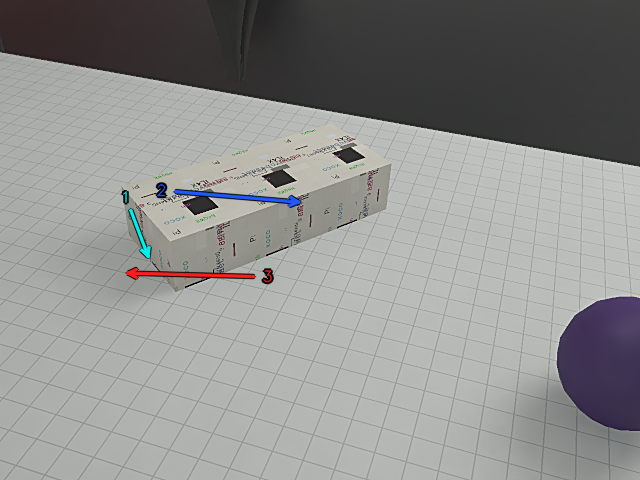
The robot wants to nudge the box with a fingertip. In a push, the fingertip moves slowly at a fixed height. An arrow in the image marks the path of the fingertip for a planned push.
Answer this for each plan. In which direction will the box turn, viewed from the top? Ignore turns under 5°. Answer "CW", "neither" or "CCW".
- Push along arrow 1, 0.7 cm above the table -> CCW
